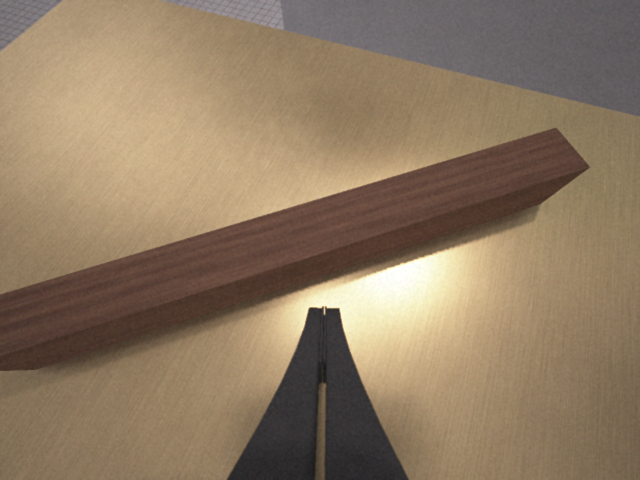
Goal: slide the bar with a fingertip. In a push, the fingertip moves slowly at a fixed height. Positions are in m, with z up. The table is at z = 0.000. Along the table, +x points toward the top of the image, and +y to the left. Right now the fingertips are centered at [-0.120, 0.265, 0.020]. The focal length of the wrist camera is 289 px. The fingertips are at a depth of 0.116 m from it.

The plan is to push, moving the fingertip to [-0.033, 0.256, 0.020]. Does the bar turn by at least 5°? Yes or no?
Yes

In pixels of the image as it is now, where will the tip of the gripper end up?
[340, 142]

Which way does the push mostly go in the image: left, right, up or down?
up

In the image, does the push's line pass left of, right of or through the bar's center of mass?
Right of it
